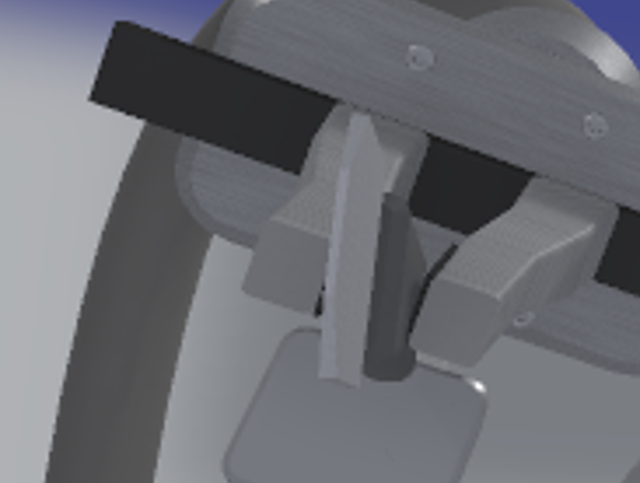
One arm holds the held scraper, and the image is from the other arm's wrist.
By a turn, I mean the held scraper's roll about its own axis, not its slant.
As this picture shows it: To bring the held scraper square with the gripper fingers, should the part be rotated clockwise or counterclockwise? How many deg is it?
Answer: 16° clockwise
